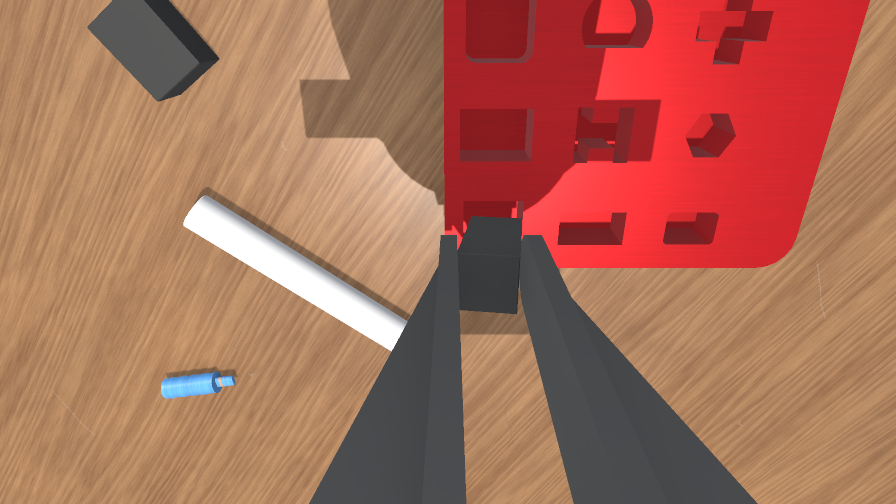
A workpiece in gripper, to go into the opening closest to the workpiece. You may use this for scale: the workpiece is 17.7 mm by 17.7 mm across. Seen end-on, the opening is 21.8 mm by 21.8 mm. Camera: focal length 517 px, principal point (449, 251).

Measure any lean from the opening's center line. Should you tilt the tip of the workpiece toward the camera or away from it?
toward

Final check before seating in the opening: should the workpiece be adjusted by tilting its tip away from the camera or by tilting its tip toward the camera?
It should be adjusted by tilting its tip 8° toward the camera.

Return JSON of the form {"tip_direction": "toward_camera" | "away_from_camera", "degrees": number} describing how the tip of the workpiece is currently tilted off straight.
{"tip_direction": "away_from_camera", "degrees": 8}

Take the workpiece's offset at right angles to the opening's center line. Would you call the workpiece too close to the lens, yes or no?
No

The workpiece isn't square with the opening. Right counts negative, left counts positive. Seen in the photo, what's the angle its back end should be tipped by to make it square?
-7°
